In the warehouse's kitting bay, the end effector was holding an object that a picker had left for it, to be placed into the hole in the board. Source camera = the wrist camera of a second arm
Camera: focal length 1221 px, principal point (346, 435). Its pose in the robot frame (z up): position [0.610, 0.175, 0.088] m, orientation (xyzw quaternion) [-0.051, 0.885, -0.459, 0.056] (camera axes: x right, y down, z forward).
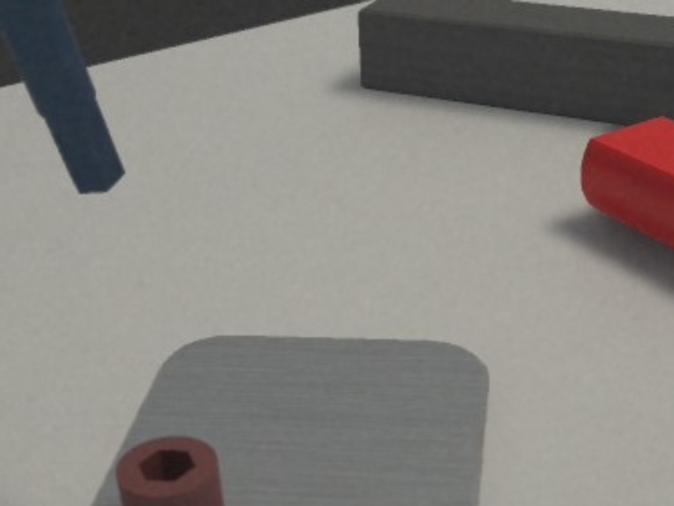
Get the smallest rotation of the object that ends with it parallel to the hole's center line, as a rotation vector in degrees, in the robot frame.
[22, -2, 0]
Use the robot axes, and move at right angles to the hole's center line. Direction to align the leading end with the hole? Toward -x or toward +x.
-x
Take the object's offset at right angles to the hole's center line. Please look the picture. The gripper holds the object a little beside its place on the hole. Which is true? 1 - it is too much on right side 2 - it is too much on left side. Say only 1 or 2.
2
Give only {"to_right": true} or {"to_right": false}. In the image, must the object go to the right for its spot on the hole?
{"to_right": true}
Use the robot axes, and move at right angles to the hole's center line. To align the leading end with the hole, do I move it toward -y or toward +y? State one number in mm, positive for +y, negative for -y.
8.6
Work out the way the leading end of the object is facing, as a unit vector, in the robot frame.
[-0.04, -0.37, -0.93]
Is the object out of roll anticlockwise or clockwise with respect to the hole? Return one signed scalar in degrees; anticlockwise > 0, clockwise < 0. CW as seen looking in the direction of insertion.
3
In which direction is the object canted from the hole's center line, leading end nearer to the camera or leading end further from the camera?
Further
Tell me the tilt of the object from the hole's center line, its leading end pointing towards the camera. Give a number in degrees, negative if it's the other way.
-19
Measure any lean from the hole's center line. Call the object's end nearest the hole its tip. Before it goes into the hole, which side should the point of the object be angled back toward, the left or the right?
It should be angled back toward the left.
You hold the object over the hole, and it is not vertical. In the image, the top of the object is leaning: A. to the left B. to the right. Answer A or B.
A
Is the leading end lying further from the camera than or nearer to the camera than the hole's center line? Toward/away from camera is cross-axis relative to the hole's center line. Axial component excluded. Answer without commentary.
Further
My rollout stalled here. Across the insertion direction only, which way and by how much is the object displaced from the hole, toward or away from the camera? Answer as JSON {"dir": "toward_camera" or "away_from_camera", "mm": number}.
{"dir": "away_from_camera", "mm": 9.9}
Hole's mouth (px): (166, 465)
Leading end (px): (98, 177)
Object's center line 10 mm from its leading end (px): (65, 99)
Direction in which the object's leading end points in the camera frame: [0.14, 0.55, 0.82]
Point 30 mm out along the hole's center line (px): (122, 207)
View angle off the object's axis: 49 degrees
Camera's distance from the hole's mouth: 13.3 cm
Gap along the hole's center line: 29.3 mm
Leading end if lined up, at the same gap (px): (124, 214)
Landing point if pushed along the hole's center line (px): (142, 418)
